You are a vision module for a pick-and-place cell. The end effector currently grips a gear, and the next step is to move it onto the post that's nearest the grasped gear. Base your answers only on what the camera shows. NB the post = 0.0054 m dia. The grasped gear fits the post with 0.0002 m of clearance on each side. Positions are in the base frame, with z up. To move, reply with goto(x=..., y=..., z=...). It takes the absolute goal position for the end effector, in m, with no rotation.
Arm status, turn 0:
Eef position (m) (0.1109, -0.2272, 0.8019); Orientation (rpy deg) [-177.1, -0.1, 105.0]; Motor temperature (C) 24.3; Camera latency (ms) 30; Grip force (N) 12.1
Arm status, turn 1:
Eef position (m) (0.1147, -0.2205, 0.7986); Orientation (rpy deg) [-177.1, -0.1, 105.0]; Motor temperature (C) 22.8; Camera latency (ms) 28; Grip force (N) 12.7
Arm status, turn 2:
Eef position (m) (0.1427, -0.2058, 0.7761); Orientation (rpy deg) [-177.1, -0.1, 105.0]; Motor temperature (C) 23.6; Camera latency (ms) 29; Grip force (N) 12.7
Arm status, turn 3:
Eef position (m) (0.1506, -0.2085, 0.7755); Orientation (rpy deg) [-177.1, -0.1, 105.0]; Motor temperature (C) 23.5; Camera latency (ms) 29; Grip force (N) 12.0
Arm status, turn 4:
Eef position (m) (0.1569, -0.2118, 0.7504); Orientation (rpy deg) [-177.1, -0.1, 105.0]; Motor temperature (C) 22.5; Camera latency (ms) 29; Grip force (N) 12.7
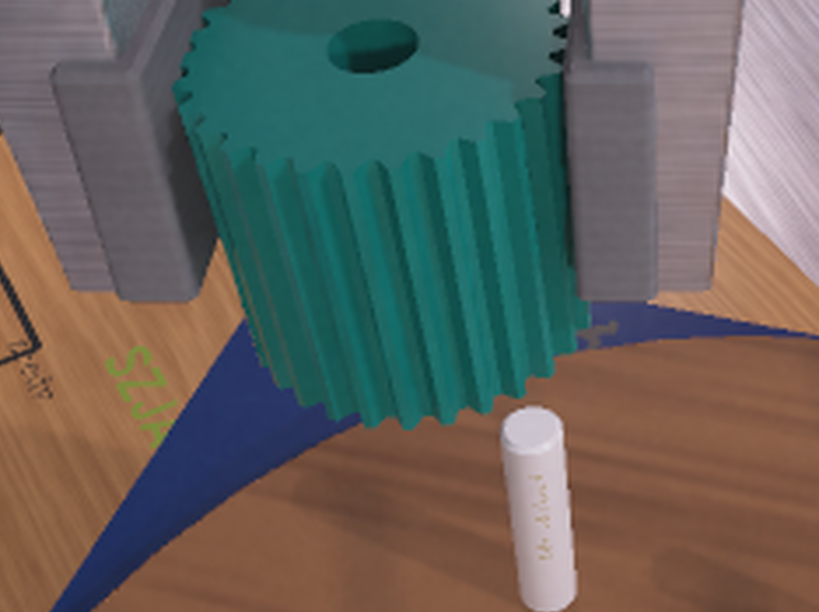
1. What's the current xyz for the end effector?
(0.1569, -0.2118, 0.7504)
